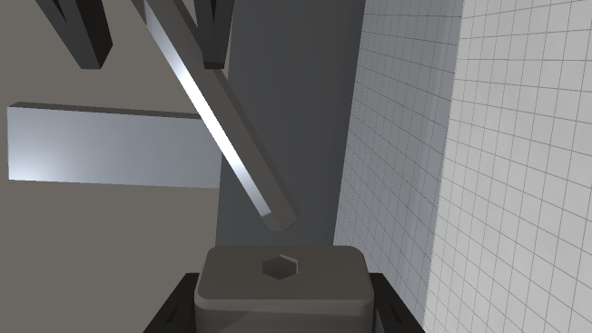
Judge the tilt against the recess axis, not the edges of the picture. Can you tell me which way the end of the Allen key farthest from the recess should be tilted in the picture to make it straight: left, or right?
Right
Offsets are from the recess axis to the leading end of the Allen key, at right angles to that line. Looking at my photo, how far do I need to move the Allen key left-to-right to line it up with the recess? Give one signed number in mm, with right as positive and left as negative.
-2 mm
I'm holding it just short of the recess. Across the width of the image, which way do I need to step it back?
To the left.
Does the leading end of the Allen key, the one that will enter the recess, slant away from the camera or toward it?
away
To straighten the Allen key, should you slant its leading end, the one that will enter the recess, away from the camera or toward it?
toward
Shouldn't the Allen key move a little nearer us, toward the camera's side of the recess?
Yes
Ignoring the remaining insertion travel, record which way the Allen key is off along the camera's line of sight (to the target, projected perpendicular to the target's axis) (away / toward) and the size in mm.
Away, 4 mm
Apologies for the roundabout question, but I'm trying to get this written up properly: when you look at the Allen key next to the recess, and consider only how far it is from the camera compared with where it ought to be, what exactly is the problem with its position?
It's too far from the camera
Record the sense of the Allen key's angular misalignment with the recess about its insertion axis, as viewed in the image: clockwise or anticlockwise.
clockwise
